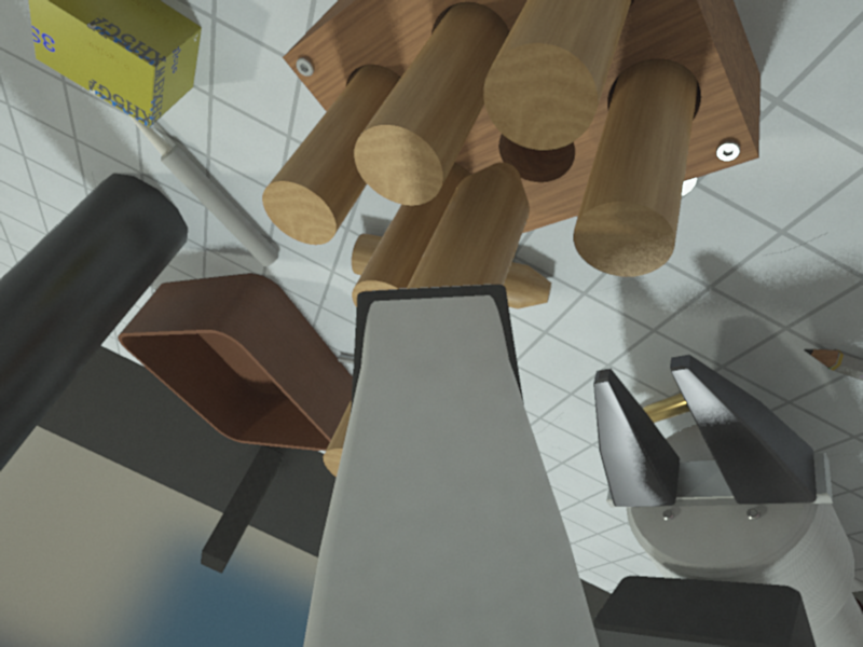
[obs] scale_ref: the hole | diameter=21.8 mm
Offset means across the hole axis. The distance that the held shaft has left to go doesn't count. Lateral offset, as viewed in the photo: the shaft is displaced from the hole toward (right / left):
Left
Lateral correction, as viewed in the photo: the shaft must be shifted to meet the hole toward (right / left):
Right
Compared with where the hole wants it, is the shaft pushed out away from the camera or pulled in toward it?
Pulled in
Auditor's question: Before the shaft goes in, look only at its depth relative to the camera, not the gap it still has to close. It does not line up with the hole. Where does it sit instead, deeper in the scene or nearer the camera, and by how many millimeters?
Nearer the camera, 2.3 mm
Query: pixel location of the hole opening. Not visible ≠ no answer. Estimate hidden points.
(536, 150)
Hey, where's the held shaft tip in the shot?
(503, 176)
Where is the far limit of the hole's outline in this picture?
(523, 179)
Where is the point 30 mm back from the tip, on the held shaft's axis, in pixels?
(469, 255)
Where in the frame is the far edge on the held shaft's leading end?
(498, 189)
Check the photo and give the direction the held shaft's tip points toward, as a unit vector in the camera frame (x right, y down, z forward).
[0.33, -0.74, 0.58]
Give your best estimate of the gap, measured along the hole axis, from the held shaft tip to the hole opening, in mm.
18.4 mm
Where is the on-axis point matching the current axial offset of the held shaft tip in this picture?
(520, 191)
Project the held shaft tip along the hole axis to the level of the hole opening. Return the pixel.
(520, 136)
